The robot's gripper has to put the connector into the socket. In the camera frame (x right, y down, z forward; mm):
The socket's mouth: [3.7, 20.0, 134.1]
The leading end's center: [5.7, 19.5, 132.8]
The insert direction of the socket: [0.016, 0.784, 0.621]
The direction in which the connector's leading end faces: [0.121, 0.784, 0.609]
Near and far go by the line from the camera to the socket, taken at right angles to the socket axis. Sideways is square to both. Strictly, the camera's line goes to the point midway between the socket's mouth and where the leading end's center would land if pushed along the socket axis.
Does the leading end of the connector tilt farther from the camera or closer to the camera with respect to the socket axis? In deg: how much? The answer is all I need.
0 degrees
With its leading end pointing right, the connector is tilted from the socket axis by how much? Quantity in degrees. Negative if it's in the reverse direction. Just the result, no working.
6
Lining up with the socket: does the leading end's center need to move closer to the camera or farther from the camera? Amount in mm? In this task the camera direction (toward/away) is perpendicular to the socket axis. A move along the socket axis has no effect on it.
0.6 mm farther
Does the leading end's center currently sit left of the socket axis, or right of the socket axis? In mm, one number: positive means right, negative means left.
2.0
